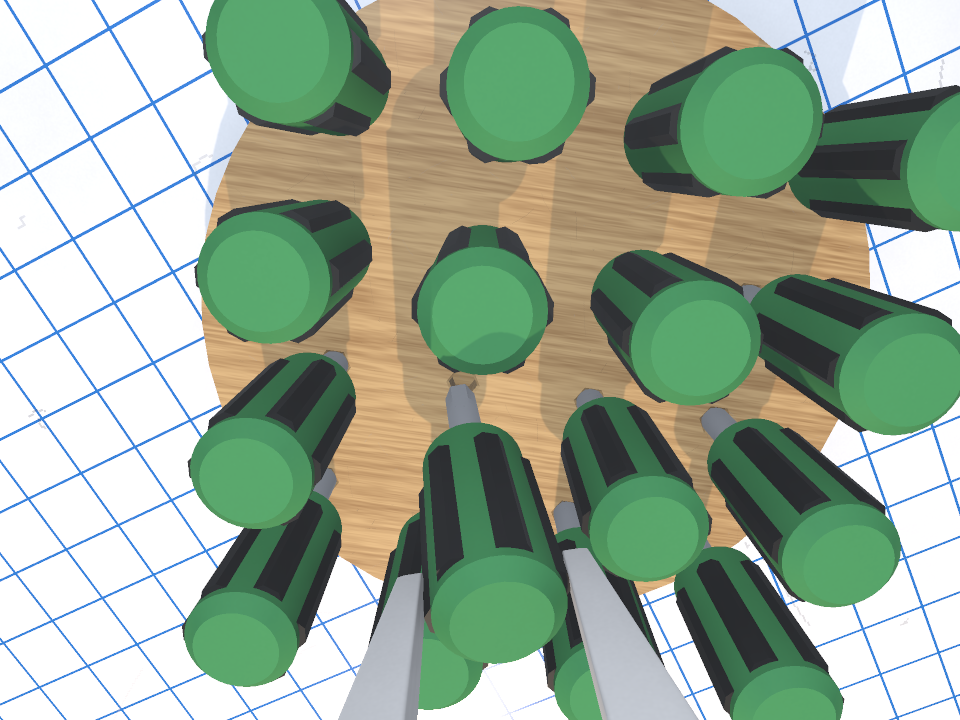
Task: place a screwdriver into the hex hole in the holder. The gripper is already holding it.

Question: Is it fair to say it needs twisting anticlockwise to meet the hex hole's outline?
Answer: No

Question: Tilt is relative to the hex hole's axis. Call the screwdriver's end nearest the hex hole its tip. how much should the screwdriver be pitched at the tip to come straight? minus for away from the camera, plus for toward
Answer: -6°

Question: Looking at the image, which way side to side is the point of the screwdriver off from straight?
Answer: Left

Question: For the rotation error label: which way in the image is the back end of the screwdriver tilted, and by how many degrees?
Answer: Right, 7°

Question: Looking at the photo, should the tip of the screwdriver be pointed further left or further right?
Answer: It should be pointed further right.

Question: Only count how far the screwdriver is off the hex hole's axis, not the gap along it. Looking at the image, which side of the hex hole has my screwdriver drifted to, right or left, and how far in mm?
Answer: Left, 1 mm

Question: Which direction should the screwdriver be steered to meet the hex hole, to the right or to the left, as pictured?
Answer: It should be steered to the right.

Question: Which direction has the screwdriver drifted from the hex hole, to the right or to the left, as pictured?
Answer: It has drifted to the left.
